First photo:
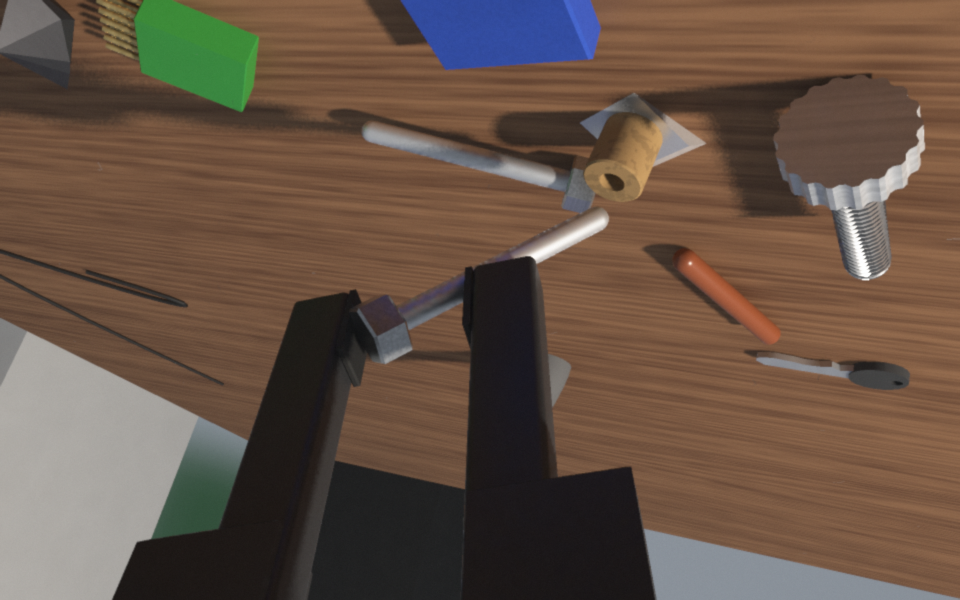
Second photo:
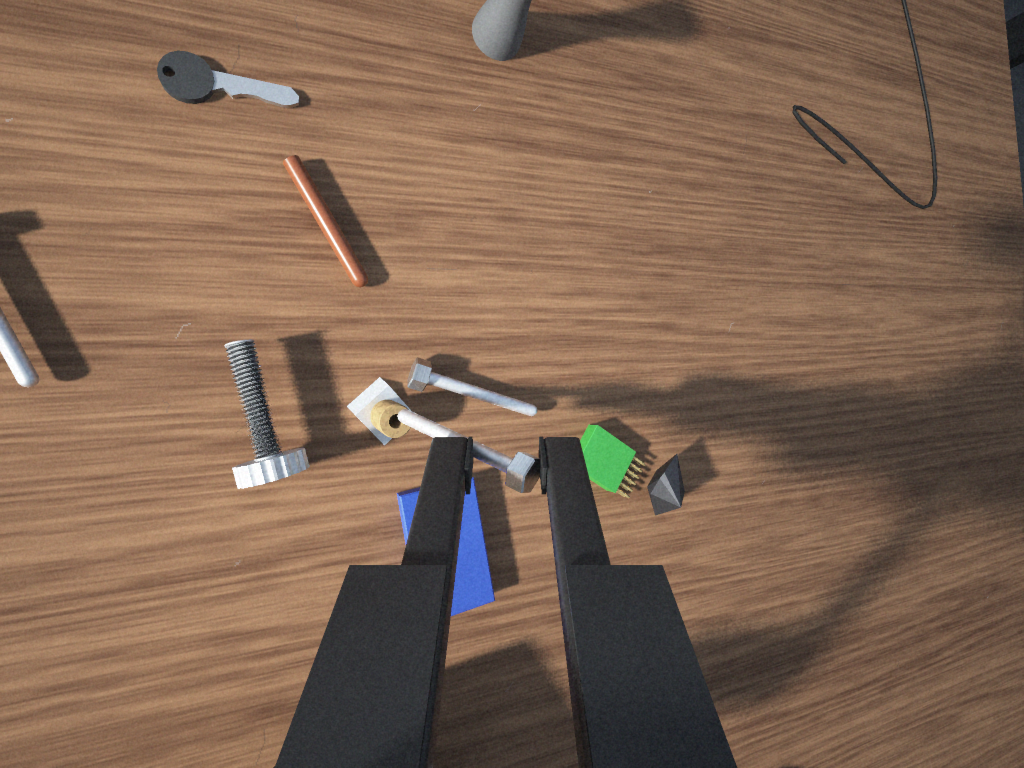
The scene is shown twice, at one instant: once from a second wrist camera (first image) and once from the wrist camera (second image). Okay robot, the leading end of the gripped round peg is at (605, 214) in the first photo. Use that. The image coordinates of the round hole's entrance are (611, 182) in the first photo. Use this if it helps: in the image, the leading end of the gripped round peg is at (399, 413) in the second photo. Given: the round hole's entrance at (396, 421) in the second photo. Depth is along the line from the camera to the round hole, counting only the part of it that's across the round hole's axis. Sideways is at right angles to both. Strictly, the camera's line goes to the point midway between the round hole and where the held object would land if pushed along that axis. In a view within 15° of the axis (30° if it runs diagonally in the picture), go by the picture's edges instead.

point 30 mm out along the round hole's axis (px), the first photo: (561, 297)
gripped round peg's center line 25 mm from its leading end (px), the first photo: (509, 263)
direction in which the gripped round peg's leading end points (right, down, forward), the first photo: [0.83, -0.43, 0.36]
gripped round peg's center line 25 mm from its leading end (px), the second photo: (451, 438)
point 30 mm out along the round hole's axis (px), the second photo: (421, 436)
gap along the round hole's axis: 6 mm
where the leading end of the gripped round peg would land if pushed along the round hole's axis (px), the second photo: (395, 411)
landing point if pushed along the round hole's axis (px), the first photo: (614, 194)
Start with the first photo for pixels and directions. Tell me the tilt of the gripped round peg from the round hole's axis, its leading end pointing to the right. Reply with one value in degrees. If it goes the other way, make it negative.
33
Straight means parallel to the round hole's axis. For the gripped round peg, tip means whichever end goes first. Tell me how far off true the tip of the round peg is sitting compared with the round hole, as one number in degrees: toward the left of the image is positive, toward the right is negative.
-33°
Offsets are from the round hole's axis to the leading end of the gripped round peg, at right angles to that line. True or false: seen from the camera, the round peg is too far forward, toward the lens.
False
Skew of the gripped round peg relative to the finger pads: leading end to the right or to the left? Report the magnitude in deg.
55 deg right
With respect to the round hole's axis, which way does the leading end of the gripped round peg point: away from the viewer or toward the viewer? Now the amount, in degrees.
5 deg away
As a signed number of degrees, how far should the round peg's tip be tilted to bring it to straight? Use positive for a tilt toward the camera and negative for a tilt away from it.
+5°
